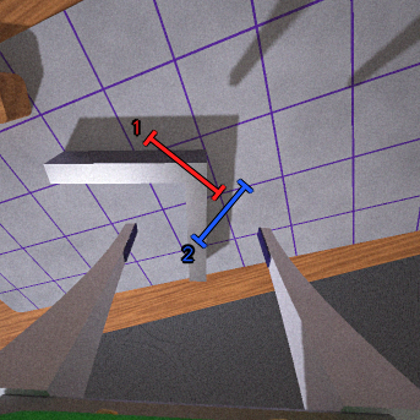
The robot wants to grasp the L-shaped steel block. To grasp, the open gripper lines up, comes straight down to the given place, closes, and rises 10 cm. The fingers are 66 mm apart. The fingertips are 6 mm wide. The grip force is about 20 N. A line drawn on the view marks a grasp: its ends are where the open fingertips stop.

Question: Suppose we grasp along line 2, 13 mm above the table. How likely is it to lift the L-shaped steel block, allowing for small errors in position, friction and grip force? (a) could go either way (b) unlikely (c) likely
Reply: b
